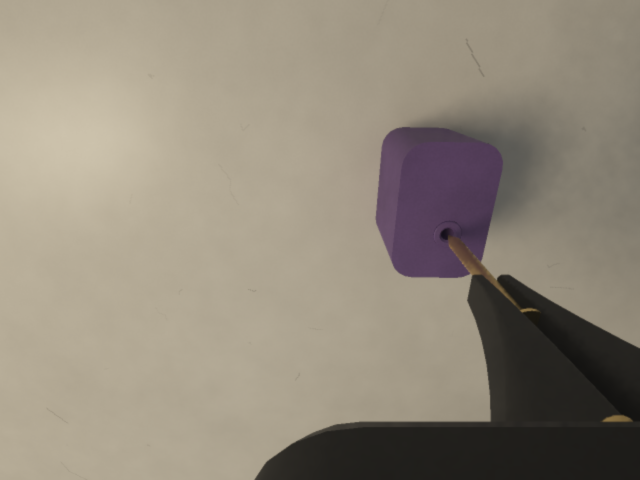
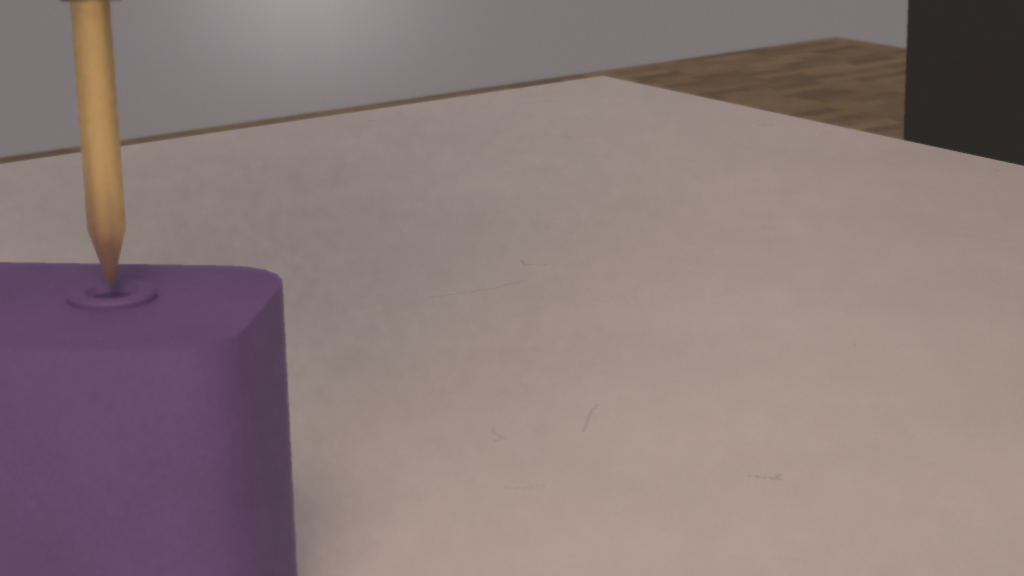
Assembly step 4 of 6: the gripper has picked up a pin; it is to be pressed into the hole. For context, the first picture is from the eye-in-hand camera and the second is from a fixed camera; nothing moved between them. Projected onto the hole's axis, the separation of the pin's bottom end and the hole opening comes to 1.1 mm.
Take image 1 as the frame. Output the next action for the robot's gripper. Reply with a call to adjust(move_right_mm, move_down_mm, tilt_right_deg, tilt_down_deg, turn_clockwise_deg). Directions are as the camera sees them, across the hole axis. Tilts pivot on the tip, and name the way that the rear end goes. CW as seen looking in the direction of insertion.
adjust(0.1, 0.1, 0, 0, 0)
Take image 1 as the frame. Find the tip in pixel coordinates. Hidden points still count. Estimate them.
x=448, y=235
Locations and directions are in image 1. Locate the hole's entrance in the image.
x=448, y=234
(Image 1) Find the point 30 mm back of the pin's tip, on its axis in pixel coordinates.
x=475, y=268
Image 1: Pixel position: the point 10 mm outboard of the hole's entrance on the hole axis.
x=456, y=244
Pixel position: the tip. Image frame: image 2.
x=110, y=283
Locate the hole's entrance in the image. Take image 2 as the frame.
x=111, y=290
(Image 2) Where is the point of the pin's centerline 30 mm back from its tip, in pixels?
x=95, y=72
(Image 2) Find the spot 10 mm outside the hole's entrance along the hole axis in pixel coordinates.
x=106, y=222
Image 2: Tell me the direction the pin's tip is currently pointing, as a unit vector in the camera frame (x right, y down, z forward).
[0.02, 0.96, 0.27]
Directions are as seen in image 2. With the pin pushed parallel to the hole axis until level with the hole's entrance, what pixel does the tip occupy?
x=111, y=291
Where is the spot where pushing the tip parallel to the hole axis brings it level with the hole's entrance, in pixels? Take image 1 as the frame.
x=447, y=234
